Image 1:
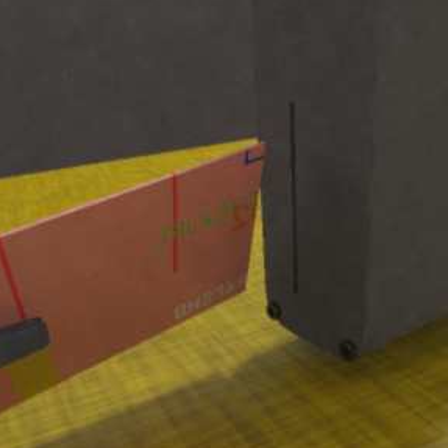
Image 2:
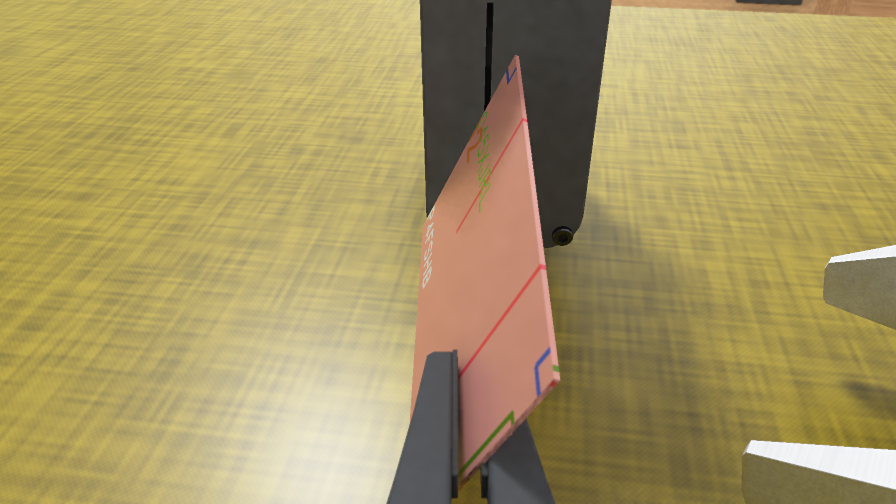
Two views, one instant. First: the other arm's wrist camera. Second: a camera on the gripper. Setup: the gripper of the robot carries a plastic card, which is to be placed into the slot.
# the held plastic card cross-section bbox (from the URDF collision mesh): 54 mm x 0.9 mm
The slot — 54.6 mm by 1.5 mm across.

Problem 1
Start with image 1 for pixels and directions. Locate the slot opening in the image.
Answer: (294, 205)
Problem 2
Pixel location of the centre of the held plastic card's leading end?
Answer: (253, 225)
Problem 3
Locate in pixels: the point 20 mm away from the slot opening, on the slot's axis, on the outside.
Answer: (235, 221)
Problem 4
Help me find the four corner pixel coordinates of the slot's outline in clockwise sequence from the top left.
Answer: (289, 105), (293, 105), (297, 292), (294, 290)
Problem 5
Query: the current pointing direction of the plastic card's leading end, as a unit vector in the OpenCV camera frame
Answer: [0.80, -0.40, 0.44]
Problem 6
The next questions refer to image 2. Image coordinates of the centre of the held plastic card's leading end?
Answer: (465, 149)
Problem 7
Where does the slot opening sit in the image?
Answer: (487, 113)
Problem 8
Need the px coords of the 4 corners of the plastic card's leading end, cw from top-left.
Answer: (512, 59), (515, 61), (427, 223), (424, 222)
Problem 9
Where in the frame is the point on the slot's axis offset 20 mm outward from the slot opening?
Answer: (490, 151)
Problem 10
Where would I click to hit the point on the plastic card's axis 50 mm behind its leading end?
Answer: (466, 301)
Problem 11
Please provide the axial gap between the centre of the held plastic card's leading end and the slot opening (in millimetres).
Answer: 10.3 mm
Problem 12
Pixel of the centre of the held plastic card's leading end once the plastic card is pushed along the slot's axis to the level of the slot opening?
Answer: (465, 130)
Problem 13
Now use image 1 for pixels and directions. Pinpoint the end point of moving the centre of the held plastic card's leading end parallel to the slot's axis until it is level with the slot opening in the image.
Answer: (282, 217)
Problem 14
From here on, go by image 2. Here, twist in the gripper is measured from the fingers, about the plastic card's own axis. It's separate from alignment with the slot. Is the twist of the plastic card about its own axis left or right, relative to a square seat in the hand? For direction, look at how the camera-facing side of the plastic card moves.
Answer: Right
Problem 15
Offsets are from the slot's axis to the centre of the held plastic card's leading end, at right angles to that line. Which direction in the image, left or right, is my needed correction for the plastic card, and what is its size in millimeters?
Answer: Right, 5.7 mm
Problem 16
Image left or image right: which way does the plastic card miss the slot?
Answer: Image left
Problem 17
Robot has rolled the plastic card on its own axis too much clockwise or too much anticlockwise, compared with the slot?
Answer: clockwise
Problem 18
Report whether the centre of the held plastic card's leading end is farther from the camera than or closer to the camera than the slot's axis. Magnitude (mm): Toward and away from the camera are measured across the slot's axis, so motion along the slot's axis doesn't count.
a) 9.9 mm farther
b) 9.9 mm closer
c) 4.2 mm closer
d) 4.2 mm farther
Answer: d
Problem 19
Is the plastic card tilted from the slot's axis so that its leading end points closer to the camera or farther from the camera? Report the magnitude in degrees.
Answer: Closer, 6.9°
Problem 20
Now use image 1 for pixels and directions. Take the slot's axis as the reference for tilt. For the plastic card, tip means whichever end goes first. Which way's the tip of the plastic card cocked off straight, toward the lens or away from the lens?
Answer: Toward
